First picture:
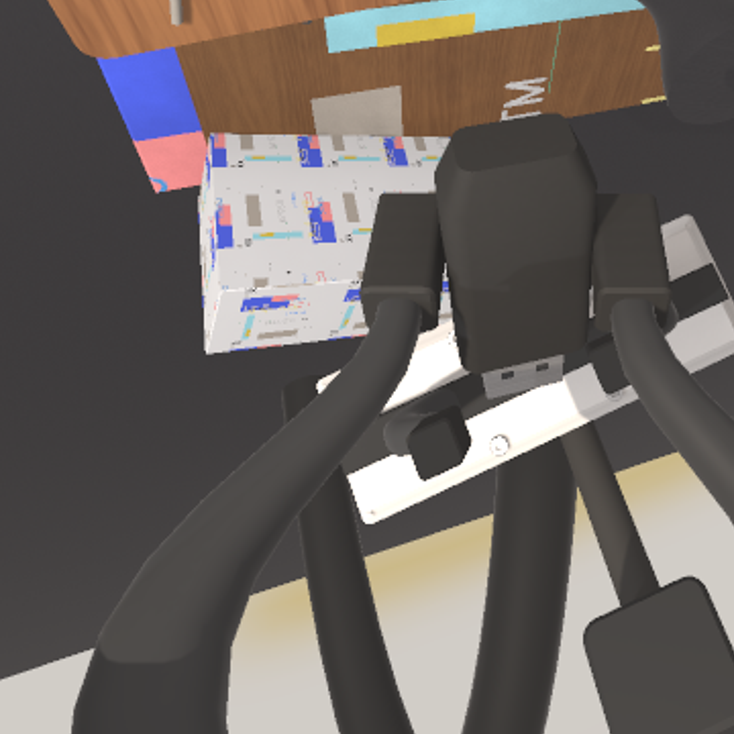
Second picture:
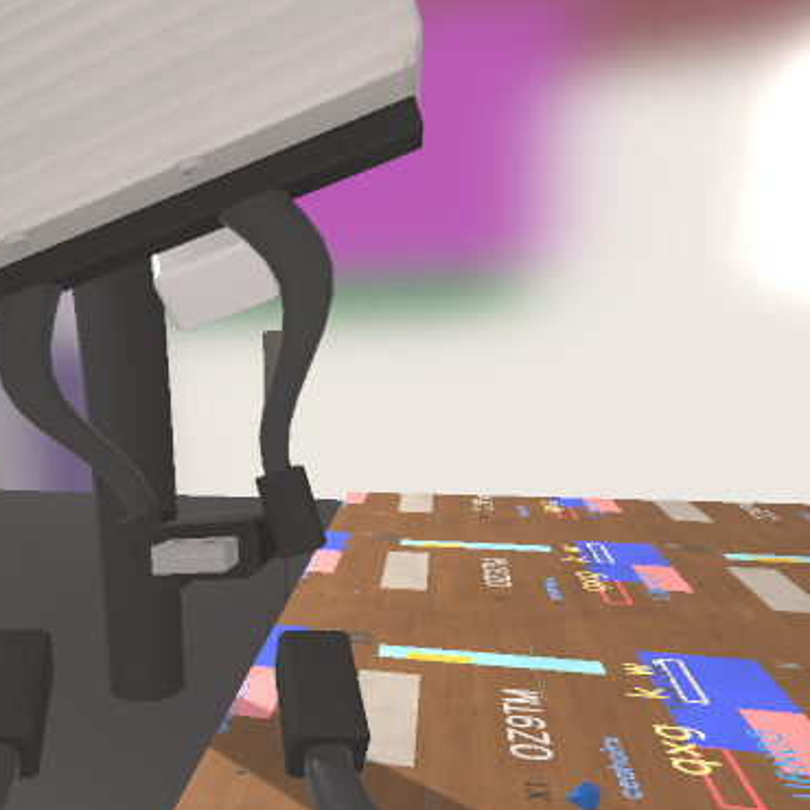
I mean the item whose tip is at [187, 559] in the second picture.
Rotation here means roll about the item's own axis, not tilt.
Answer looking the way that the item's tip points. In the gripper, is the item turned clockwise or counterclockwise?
counterclockwise

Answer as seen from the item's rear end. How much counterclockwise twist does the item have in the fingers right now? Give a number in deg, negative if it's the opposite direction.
14

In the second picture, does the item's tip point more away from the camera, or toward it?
toward

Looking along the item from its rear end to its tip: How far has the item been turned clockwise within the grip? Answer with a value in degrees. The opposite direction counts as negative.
-14
